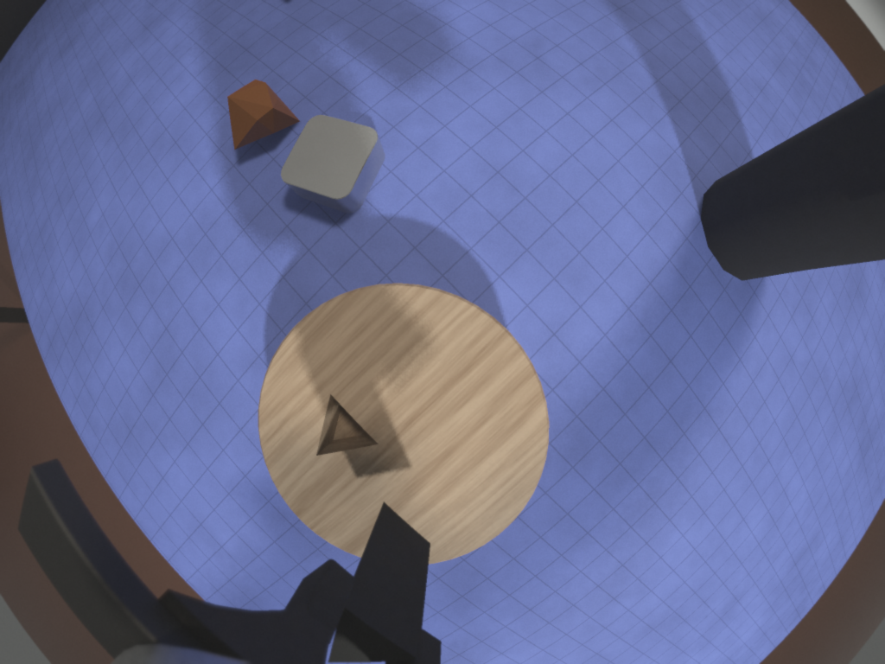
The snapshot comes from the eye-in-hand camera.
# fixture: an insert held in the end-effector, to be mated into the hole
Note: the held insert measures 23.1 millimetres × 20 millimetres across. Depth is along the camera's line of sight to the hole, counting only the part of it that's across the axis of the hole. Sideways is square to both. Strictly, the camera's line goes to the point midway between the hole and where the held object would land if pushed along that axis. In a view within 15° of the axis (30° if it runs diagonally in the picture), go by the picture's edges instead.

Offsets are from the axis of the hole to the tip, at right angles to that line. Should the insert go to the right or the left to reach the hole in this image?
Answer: The left
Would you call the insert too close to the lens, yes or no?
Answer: No
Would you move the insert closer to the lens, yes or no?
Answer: Yes
